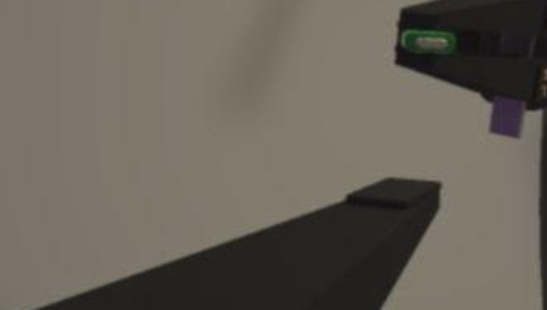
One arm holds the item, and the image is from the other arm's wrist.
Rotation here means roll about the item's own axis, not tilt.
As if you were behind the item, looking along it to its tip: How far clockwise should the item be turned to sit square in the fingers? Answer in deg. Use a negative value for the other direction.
-4

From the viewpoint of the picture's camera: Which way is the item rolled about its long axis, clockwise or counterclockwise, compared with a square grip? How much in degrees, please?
4° counterclockwise

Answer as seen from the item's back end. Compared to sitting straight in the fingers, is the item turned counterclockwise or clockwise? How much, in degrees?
4° clockwise
